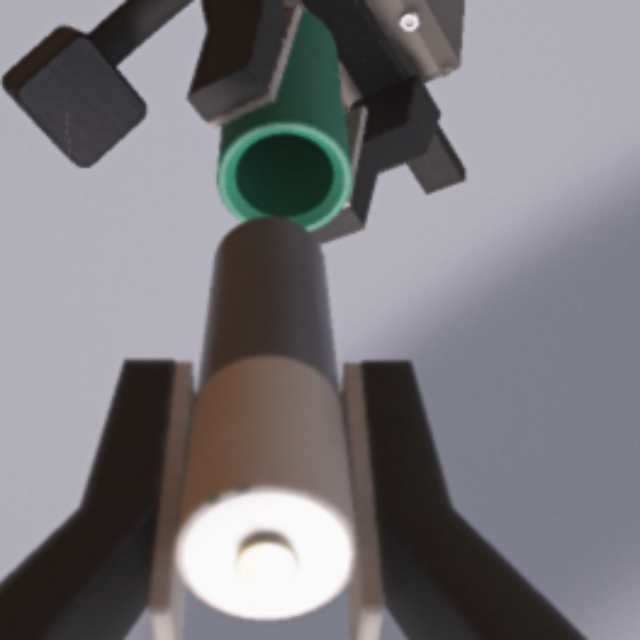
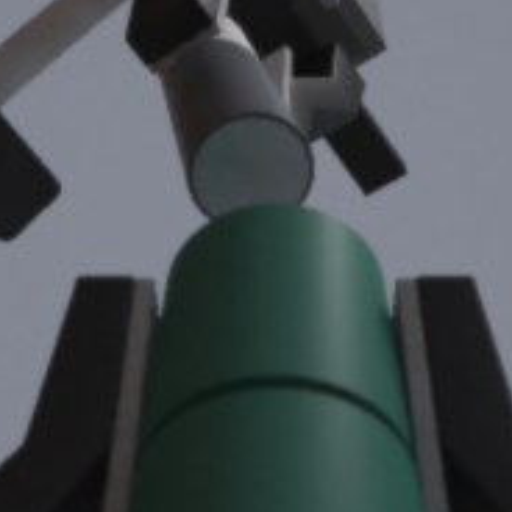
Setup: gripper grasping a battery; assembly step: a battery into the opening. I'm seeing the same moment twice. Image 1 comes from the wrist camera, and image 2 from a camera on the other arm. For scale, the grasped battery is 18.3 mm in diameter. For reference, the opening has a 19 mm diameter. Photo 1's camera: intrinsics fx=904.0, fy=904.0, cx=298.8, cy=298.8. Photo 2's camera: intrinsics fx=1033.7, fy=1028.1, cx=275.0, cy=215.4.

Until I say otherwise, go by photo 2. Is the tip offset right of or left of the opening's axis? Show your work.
Tip at (251, 173), opening at (275, 296)
Gap along the axis ≈ 28.5 mm
Pushed straight in, it lands at (246, 287)
Its miss has a component of 28.9 px left
Scale that way ≈ 8.57 px/mm
Offset = 28.9 / 8.57 = 3.4 mm
=> left
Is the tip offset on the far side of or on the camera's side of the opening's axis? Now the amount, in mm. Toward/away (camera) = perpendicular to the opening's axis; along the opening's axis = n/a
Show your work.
Photo 2: tip at (251, 173), opening at (275, 296)
Photo 1: tip at (269, 266), opening at (284, 182)
Let g be the gap along the axis, d the offset away from photo 2's camera, and s the offset to the right in photo 2
s ≈ -3.4 mm
In photo 2 it looks 17.2 mm out along the axis: 0.57 g - 0.82 d - 0.02 s = 17.2
In photo 1 it looks -2.8 mm across the axis (right is positive): 0.84 d + 0.55 s = -2.8
Solving: g = 28.5 mm, d = -1.1 mm
=> camera's side, 1.1 mm
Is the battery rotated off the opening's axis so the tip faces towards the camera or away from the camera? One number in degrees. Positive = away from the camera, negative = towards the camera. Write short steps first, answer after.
Tip at (251, 173)
50 mm back along its center line: (210, 76)
If it were straight, that would be at (257, 46)
The difference has a component of 29.0 px away from the camera
At about 5.11 px/mm, that's 29.0 / 5.11 = 5.7 mm
Its rear end leans asin(5.7 / 50) = 7° that way, so its tip points towards the camera
=> -7
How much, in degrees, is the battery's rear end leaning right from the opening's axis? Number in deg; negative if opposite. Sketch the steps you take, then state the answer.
Tip at (251, 173)
50 mm back along its center line: (210, 76)
If it were straight, that would be at (257, 46)
The difference has a component of 46.0 px left
At about 5.47 px/mm, that's 46.0 / 5.47 = 8.4 mm
Its rear end leans asin(8.4 / 50) = 10° that way, so its tip points right
=> -10
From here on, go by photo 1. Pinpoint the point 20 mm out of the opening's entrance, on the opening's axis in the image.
(286, 245)
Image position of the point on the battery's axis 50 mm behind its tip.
(267, 462)
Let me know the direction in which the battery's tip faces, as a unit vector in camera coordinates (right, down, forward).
[-0.03, -0.48, 0.88]
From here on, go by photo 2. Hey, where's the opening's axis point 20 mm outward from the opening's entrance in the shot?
(275, 211)
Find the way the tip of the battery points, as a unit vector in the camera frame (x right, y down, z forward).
[0.17, 0.40, -0.90]
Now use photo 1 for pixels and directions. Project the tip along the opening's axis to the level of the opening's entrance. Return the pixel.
(269, 172)
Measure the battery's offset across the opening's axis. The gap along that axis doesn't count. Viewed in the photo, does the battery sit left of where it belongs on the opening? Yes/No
Yes
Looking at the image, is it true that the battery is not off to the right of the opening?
Yes
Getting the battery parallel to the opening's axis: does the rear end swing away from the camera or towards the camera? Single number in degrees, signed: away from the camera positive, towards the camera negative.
+12
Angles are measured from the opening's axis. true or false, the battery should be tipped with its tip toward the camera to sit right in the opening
true
